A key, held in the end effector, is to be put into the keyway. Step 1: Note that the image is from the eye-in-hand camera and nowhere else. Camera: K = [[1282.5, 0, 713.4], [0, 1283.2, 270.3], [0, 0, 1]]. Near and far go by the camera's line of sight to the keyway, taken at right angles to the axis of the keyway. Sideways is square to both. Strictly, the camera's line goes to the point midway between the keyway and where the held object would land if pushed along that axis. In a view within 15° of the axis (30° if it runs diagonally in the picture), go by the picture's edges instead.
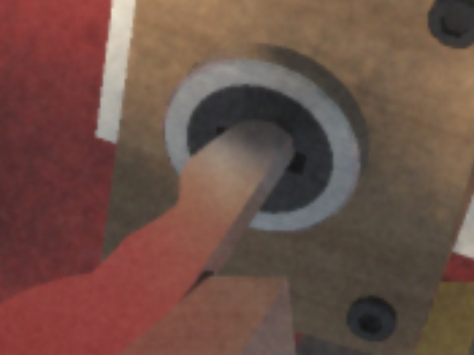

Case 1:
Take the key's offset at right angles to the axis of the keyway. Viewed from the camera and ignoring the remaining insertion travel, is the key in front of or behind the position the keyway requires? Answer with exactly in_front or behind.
in_front
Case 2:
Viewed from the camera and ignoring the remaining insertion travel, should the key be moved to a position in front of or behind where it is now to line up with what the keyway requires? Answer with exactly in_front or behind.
behind
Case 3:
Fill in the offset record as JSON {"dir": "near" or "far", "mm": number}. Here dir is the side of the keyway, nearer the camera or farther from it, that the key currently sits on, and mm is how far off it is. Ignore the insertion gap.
{"dir": "near", "mm": 2.0}
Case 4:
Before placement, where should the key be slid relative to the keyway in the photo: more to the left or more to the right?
It should be slid more to the right.
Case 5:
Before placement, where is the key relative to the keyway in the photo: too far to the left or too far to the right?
It's too far to the left.
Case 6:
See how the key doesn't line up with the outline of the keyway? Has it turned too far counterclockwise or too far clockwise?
counterclockwise
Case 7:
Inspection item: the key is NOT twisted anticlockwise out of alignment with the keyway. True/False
False
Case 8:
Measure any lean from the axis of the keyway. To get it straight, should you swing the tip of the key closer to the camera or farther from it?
closer
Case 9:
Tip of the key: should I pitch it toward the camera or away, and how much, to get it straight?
Toward, 3°
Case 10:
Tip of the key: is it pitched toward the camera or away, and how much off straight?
Away, 3°
